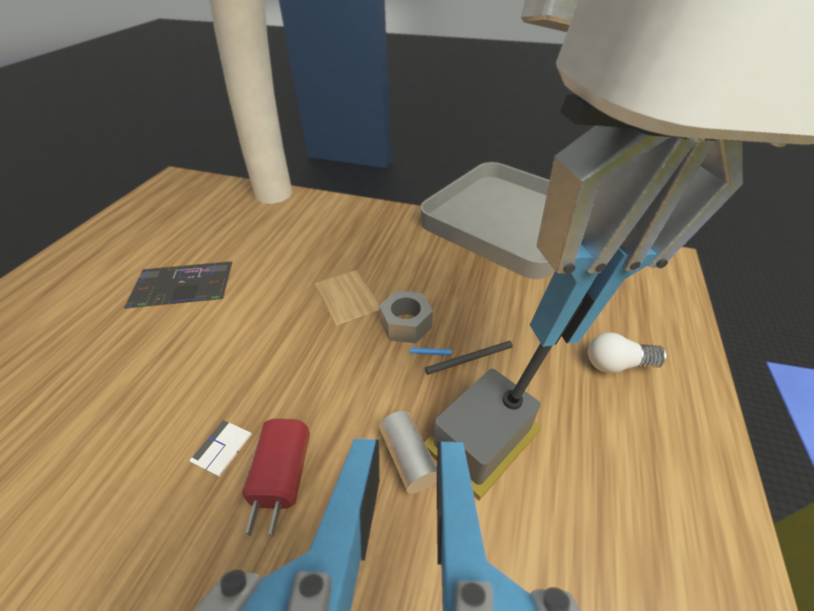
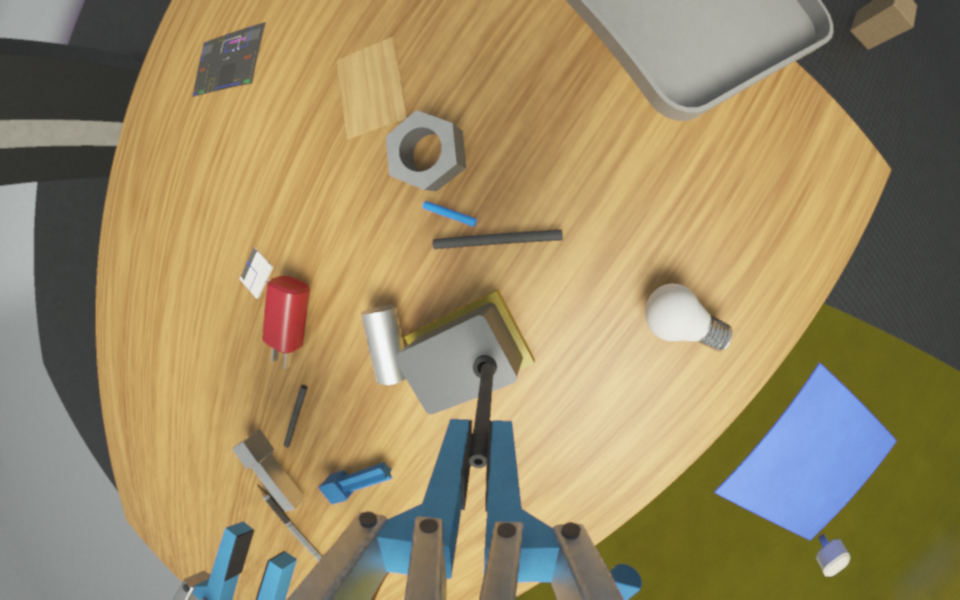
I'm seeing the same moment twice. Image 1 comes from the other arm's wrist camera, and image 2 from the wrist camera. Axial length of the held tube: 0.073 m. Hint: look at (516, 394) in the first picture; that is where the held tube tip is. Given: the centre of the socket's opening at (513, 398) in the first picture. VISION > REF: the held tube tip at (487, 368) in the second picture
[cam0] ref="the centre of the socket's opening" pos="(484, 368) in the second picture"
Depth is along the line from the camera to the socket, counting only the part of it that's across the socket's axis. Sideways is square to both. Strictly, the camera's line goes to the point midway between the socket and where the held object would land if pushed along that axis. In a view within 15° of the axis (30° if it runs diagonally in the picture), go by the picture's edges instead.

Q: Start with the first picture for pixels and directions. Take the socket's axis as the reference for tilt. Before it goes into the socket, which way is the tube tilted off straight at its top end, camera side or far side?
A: Far side
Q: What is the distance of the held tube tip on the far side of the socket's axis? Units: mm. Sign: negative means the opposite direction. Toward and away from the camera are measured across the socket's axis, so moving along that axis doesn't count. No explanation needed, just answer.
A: 2.0
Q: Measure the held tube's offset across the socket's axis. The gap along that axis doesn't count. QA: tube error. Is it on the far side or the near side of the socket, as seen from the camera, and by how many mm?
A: Far side, 2.0 mm
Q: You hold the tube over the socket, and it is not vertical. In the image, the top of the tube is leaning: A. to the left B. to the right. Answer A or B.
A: B
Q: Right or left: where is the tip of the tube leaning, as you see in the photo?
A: left
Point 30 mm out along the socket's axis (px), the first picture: (522, 369)
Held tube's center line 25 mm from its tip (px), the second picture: (485, 392)
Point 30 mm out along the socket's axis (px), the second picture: (469, 395)
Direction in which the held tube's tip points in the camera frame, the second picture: [0.06, -0.25, 0.97]
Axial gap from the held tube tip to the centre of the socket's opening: 1.7 mm
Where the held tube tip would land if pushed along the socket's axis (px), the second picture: (488, 367)
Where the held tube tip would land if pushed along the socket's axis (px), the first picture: (515, 396)
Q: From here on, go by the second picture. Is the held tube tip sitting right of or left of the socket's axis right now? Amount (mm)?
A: Right, 1.6 mm
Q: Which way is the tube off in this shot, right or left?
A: It's off to the right.
